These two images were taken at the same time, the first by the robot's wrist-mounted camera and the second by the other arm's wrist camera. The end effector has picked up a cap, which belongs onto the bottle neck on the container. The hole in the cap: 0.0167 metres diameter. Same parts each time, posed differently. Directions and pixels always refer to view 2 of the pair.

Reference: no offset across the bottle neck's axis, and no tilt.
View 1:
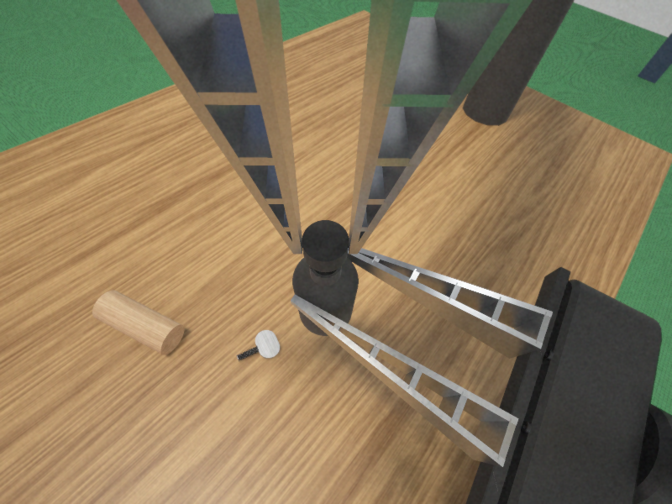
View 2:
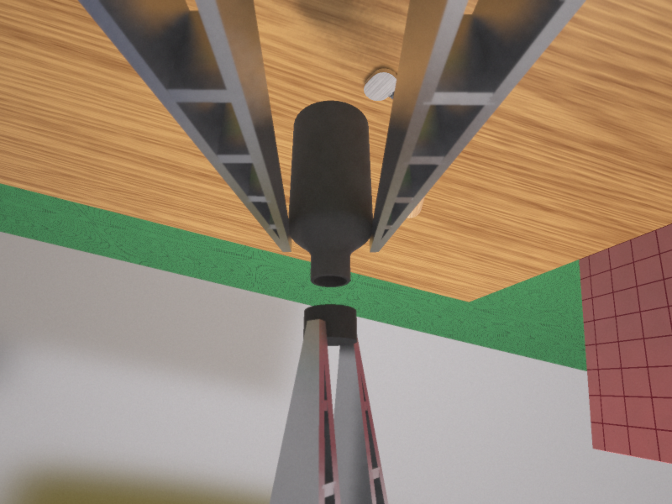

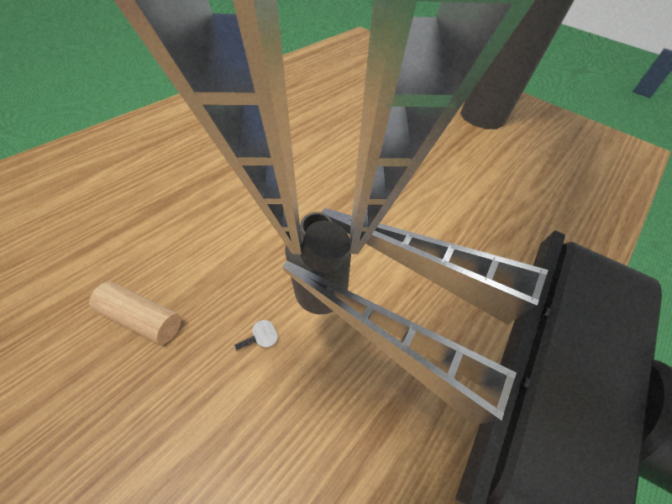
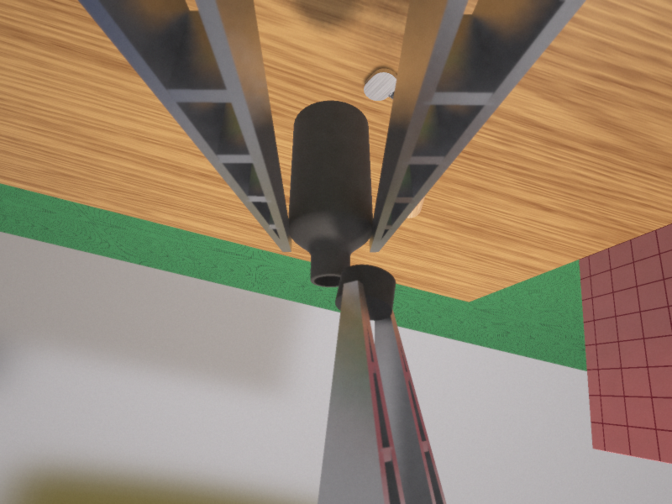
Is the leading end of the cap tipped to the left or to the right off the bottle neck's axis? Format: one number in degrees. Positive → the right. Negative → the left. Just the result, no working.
11
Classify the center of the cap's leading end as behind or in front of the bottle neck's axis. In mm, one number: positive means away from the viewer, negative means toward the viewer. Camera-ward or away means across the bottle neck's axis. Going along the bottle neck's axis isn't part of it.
-10.1
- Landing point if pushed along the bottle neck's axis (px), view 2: [368, 271]
